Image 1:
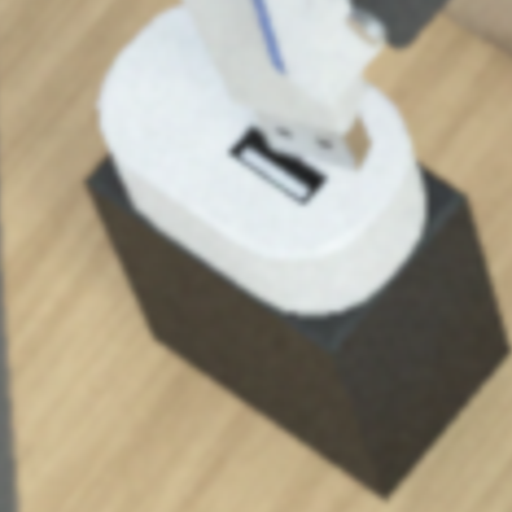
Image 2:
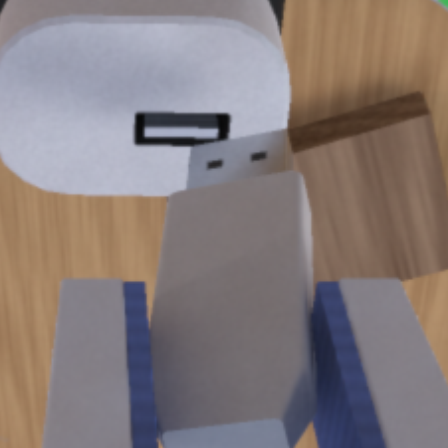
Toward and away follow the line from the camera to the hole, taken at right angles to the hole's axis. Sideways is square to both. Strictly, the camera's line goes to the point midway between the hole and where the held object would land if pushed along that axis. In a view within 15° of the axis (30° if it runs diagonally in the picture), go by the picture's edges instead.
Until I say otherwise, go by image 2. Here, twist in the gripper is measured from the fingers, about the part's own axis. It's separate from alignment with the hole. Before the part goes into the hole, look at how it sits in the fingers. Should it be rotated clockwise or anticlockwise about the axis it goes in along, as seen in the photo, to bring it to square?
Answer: It should be rotated clockwise.
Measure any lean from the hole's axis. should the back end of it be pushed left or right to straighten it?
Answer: right
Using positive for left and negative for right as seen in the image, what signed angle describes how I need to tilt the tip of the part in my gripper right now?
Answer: 6°
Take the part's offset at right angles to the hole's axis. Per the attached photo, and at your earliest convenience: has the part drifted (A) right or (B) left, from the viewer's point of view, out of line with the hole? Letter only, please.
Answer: A
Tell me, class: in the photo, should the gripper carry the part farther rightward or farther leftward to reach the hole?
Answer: It should carry it farther leftward.
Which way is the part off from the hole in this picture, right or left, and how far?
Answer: Right, 7.2 mm
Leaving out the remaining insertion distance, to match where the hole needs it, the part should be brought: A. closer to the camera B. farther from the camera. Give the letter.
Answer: B
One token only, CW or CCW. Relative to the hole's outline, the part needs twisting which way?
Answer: CW
